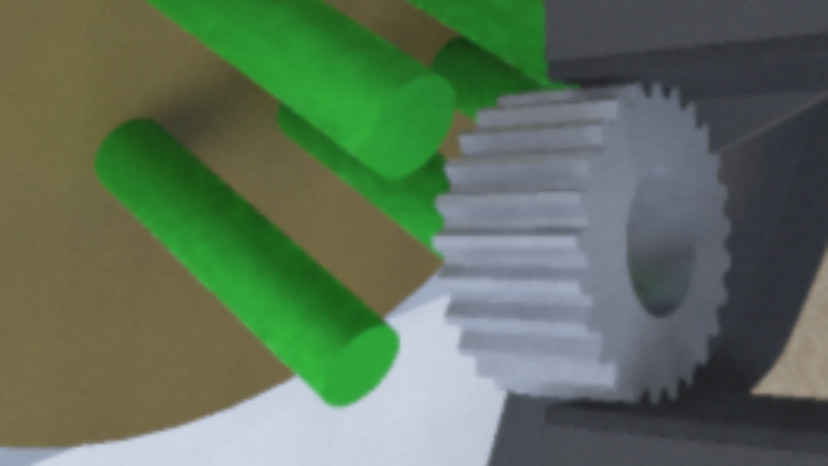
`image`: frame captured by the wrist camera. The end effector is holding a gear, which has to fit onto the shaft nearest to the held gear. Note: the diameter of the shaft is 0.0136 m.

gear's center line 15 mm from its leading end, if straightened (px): (630, 321)
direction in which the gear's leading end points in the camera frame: [-0.64, 0.00, 0.77]
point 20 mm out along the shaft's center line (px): (536, 216)
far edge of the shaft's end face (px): (439, 146)
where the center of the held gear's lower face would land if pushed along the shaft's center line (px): (403, 150)
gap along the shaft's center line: 2.04 cm
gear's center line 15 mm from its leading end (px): (648, 243)
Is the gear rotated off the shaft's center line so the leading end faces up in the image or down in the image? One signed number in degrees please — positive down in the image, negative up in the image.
29
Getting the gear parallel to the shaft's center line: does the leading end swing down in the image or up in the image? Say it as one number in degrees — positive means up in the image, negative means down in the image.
29
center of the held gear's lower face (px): (527, 243)
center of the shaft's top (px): (413, 127)
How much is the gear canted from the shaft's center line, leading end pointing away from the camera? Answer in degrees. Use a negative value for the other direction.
13
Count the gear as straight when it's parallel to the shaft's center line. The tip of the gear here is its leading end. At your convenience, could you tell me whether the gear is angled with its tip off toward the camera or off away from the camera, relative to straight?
Away
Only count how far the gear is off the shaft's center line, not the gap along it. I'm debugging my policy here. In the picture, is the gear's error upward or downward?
Downward
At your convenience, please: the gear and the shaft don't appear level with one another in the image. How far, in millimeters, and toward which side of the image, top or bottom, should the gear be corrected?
Toward the top, 2.9 mm
